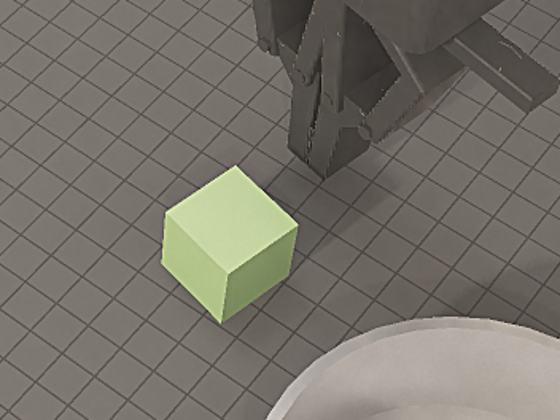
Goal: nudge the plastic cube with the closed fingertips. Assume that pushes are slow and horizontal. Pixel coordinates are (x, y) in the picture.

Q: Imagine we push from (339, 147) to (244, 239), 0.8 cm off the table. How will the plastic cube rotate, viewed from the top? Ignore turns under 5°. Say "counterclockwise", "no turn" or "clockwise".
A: no turn
